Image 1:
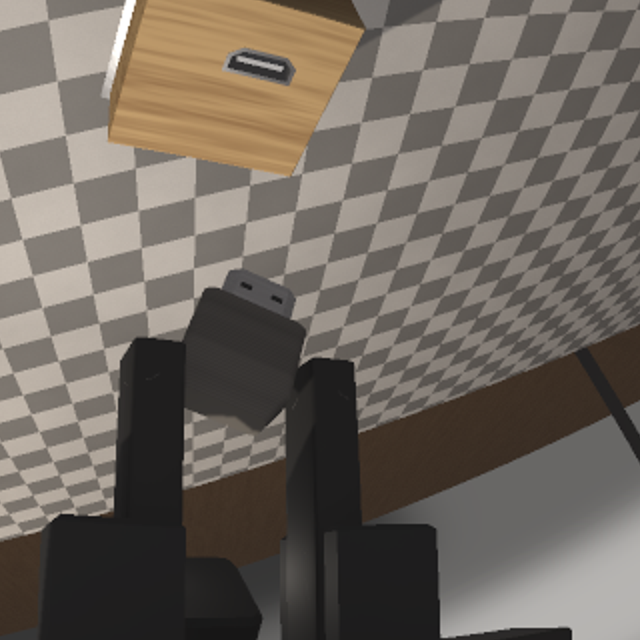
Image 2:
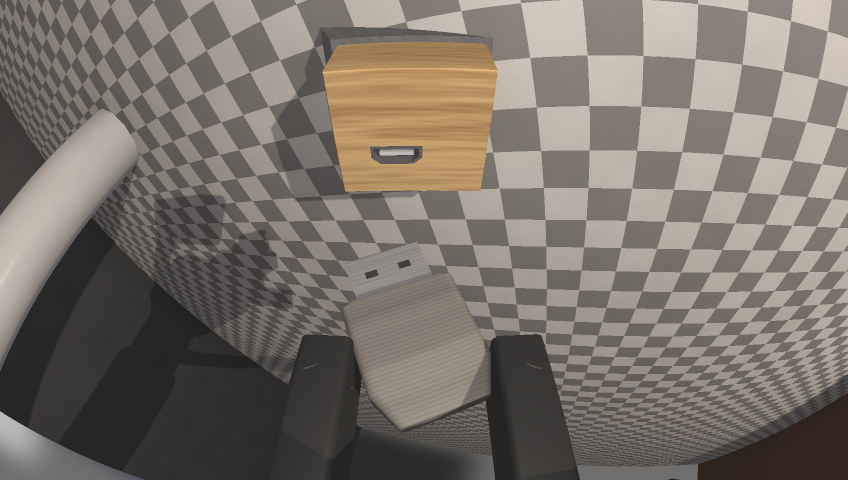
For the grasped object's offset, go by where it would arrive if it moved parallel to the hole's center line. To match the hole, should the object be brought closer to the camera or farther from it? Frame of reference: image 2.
Farther

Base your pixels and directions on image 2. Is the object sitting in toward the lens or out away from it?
in

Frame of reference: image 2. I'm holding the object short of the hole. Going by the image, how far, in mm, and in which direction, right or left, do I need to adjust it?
1.3 mm, right

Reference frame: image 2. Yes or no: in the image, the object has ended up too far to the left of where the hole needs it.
Yes

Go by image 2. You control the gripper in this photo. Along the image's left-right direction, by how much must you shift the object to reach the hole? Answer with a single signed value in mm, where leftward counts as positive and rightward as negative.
-1.3 mm

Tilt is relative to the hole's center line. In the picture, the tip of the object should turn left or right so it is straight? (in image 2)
right
